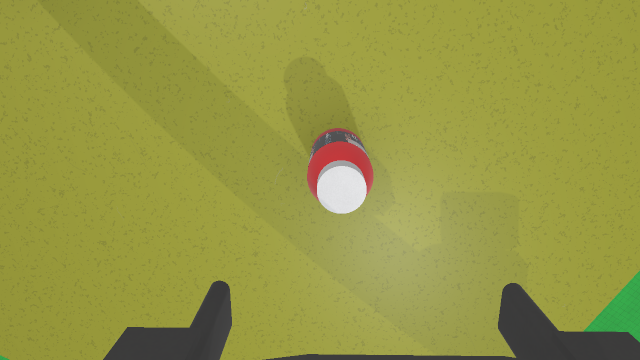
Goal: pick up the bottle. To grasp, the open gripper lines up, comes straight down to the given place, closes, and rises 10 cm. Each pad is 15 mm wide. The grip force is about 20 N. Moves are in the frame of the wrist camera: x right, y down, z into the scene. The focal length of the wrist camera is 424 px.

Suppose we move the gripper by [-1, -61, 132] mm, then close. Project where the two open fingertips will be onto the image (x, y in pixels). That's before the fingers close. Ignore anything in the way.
[278, 131] and [400, 132]

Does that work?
No.

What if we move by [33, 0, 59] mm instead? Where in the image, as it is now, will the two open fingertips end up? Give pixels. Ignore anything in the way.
[344, 261] and [519, 263]

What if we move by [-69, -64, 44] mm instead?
[68, 95] and [258, 95]
